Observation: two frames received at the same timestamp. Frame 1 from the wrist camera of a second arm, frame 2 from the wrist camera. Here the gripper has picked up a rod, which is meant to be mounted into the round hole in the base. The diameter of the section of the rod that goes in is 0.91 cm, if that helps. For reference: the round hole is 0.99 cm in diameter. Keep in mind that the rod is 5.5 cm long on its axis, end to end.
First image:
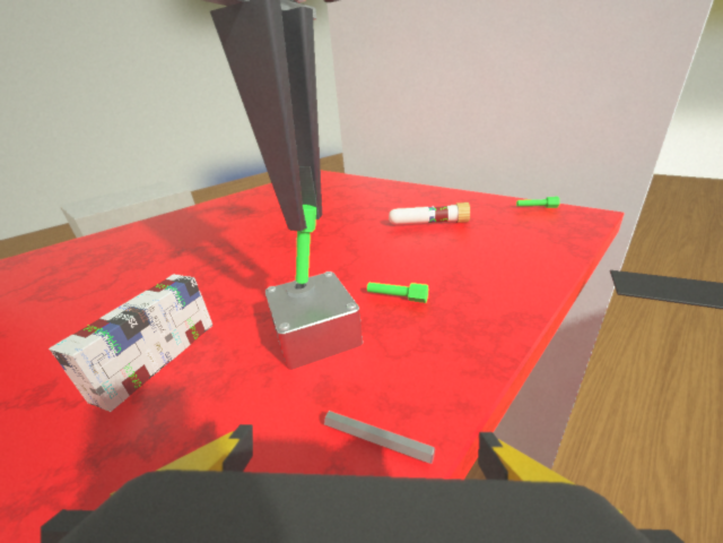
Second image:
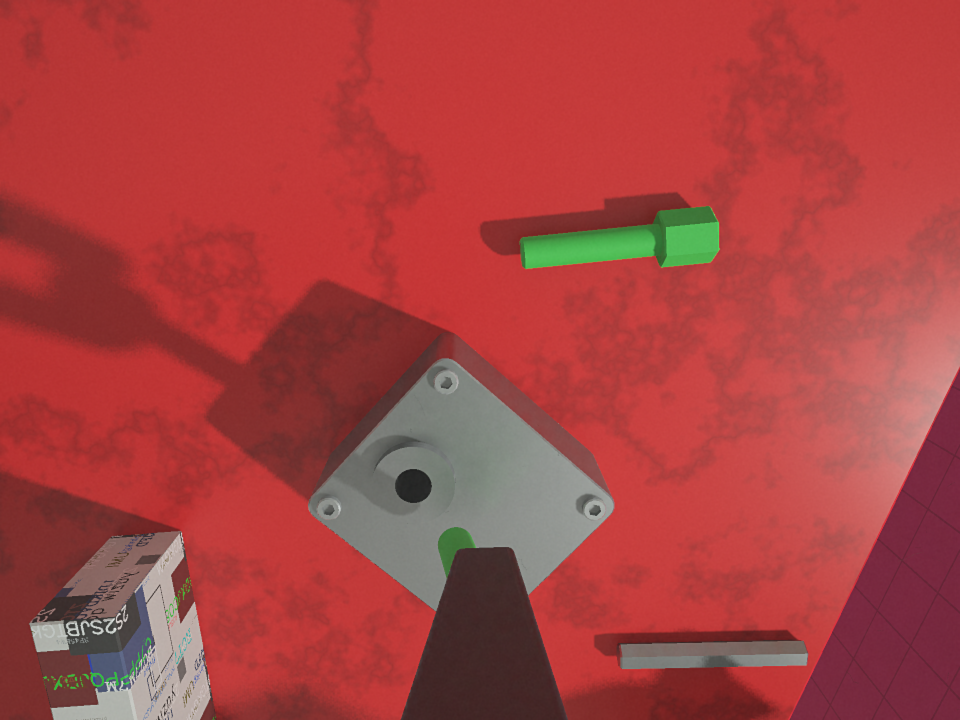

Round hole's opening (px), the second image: (413, 486)
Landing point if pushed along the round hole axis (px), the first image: (304, 295)
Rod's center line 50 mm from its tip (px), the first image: (304, 214)
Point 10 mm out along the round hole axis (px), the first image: (298, 274)
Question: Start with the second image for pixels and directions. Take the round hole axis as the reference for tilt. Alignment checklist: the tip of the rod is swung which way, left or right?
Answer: left
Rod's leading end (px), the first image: (301, 281)
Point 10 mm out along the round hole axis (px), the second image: (410, 502)
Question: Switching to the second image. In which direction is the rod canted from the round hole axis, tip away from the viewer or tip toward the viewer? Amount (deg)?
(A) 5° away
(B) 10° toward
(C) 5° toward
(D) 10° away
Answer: D
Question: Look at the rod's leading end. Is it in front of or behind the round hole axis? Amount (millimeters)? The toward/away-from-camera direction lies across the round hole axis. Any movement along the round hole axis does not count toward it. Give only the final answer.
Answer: Behind, 9 mm
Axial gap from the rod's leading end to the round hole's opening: 12 mm
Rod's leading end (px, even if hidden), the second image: (455, 543)
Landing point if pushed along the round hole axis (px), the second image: (455, 521)
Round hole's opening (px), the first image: (300, 285)
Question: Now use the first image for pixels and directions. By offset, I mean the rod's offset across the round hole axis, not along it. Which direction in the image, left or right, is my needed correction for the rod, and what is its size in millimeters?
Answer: Left, 2 mm
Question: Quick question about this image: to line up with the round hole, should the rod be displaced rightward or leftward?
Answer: It should be displaced leftward.
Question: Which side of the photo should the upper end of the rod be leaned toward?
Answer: The left.
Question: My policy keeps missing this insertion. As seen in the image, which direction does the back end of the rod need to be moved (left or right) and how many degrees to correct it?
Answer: Left, 12 degrees
